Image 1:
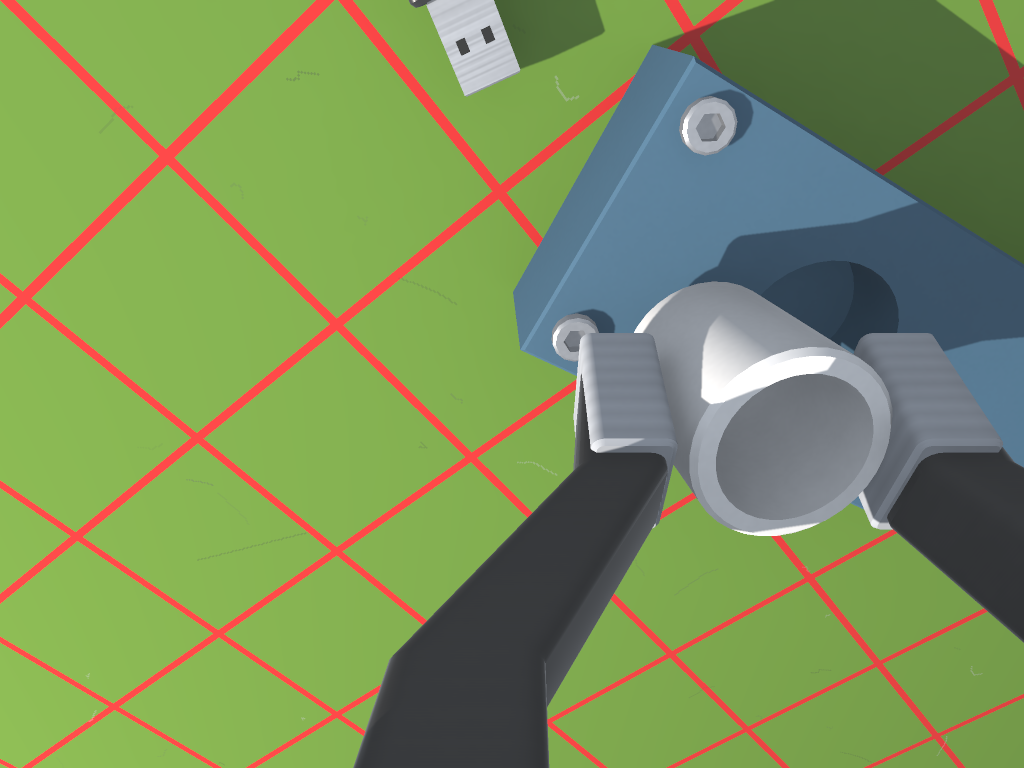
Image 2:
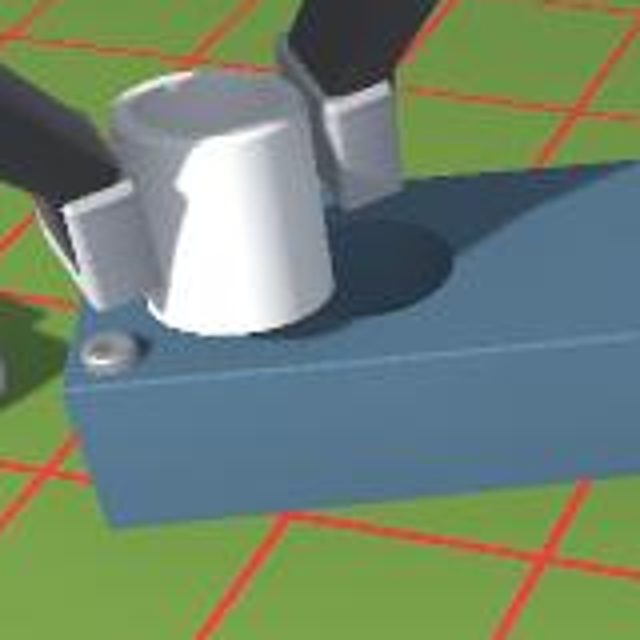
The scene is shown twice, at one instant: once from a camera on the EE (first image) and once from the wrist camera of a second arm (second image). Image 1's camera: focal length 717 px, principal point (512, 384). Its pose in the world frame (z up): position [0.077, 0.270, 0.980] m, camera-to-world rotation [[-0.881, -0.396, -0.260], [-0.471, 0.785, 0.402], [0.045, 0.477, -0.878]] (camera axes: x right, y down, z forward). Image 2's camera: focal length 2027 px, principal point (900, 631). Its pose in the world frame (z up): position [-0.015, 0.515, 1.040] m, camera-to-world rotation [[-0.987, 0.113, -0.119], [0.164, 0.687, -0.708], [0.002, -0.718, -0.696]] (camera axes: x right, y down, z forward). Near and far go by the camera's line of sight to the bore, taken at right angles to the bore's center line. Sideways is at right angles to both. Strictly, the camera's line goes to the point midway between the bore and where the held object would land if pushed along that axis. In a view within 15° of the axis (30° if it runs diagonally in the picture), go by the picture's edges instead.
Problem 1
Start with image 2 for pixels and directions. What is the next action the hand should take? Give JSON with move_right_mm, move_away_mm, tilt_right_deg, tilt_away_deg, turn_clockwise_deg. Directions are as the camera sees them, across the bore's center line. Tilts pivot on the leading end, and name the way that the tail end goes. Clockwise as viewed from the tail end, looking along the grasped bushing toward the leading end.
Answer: {"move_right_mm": 15.7, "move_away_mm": 6.6, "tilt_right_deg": -4, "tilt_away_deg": -6, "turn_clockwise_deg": 0}
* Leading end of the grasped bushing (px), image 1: (703, 362)
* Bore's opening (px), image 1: (817, 338)
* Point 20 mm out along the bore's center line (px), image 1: (890, 411)
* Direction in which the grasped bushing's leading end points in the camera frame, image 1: [-0.14, -0.40, 0.91]
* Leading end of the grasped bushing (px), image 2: (241, 291)
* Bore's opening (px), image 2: (367, 267)
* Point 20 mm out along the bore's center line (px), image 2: (337, 130)
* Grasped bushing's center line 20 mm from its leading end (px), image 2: (213, 138)
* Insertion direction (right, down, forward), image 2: [0.00, 0.72, 0.70]
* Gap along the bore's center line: 0.0041 m
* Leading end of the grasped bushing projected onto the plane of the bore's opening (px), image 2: (248, 318)
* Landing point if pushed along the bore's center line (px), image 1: (695, 348)
